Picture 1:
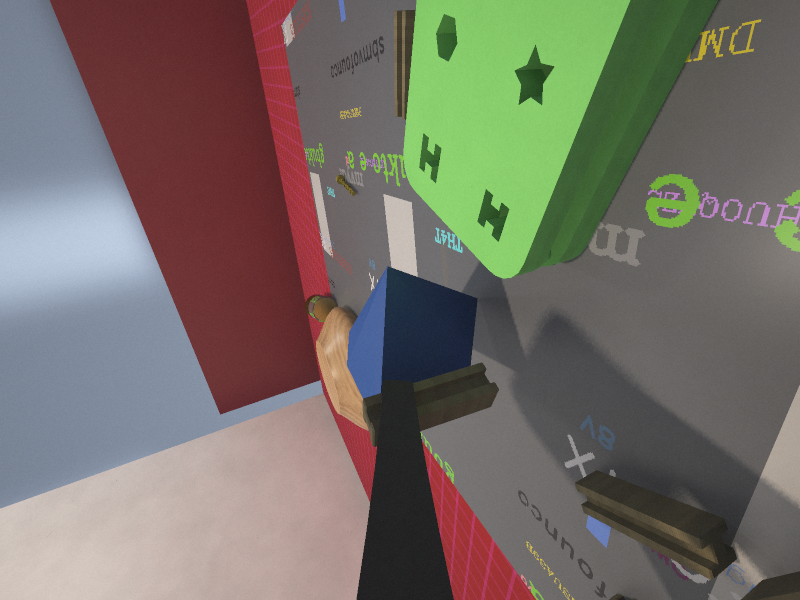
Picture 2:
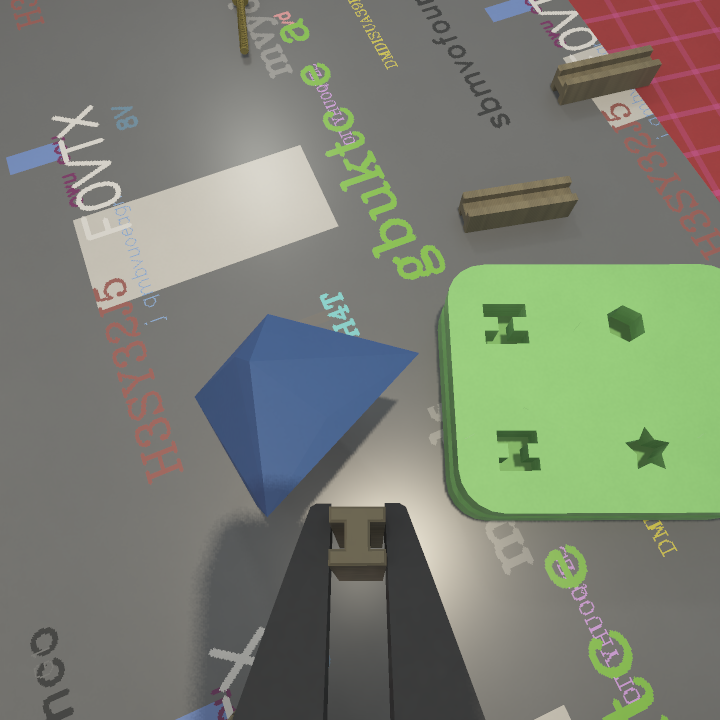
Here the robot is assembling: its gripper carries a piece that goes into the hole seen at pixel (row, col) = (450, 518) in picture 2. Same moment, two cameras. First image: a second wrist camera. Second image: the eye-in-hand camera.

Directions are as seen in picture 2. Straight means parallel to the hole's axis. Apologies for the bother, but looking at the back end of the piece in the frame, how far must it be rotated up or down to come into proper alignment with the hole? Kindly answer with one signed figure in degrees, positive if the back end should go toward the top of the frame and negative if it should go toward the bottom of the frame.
-5°

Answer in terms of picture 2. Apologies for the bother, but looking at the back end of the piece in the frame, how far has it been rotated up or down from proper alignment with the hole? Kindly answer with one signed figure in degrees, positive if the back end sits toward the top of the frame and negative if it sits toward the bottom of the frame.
+5°

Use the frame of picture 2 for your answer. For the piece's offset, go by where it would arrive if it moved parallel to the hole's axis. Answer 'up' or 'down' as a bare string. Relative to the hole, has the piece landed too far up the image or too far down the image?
down

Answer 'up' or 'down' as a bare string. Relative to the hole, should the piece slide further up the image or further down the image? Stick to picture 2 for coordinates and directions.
up

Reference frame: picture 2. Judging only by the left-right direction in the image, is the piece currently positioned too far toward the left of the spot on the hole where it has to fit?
Yes
